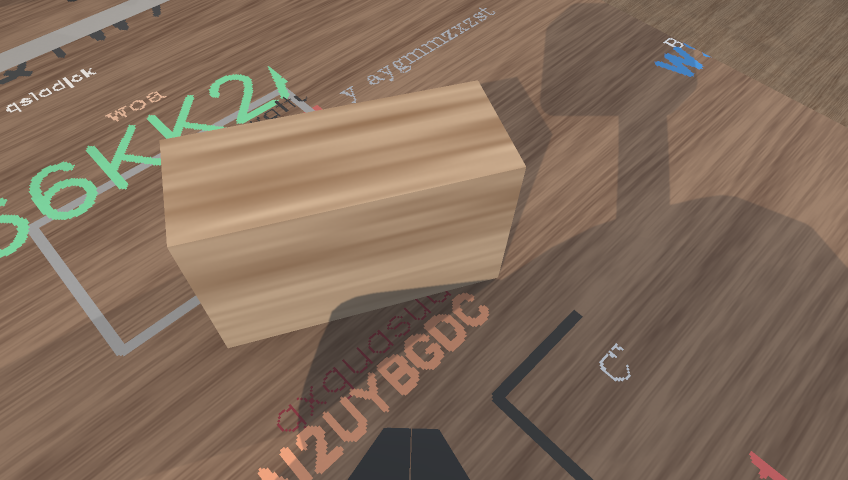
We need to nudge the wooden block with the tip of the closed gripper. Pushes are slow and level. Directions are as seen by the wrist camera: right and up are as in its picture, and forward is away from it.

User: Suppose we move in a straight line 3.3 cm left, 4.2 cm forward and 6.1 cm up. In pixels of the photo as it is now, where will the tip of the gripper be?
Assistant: (294, 162)

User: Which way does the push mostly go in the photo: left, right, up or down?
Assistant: up

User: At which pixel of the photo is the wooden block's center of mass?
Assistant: (350, 217)

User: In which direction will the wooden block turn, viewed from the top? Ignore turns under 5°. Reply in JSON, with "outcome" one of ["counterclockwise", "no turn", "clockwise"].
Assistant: {"outcome": "clockwise"}
